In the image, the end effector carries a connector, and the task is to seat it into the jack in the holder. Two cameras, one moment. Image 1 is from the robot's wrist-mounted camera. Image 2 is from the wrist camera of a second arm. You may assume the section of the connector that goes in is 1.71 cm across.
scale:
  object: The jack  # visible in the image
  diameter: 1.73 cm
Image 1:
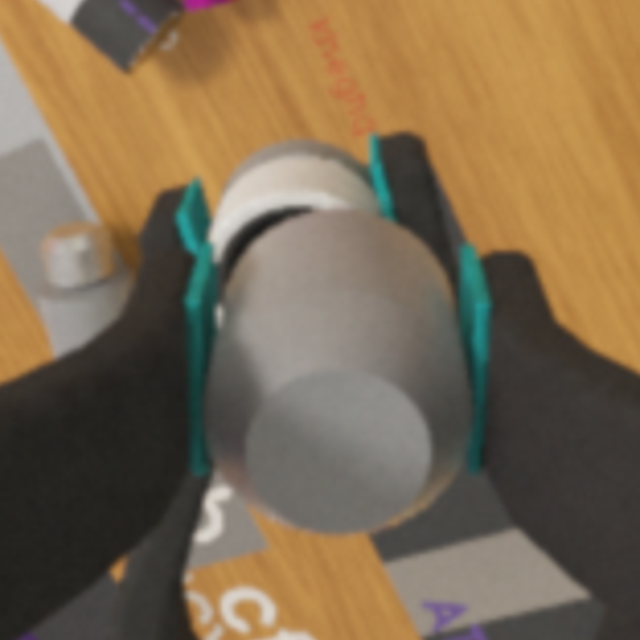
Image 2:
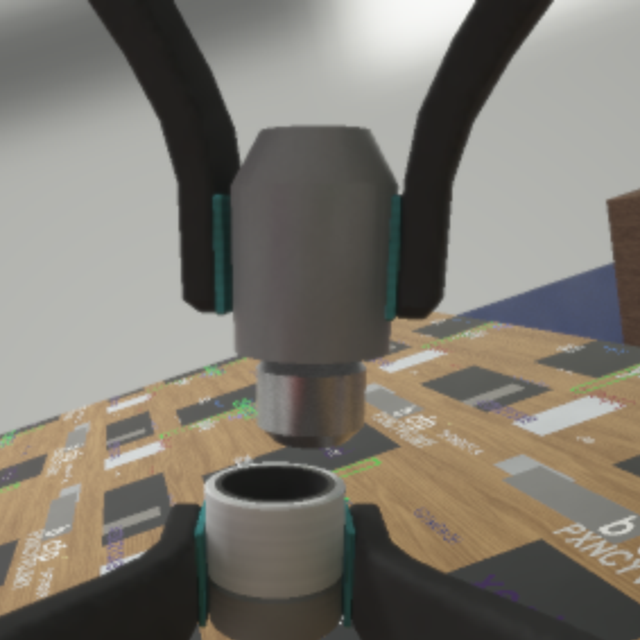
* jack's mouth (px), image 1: (298, 284)
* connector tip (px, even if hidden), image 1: (339, 274)
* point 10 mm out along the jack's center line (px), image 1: (295, 315)
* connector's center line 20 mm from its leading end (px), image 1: (338, 342)
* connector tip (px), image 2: (310, 438)
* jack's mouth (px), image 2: (275, 482)
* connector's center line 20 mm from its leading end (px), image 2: (312, 309)
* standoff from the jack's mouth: 6.7 mm
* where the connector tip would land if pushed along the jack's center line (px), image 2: (309, 478)
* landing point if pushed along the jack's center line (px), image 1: (339, 254)

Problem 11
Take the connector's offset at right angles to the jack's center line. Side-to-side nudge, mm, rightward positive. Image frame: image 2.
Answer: -5.5 mm

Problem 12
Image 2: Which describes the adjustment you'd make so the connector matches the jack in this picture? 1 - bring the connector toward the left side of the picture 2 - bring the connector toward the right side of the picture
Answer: 1

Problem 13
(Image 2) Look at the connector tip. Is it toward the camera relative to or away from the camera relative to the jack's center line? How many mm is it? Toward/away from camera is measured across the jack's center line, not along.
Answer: 2.5 mm away

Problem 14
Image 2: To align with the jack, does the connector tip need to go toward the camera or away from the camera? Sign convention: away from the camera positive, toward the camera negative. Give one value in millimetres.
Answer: -2.5

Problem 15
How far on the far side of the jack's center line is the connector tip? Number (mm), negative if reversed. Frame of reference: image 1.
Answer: -4.0

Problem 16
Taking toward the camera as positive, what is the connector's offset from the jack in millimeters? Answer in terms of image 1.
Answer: 4.0 mm
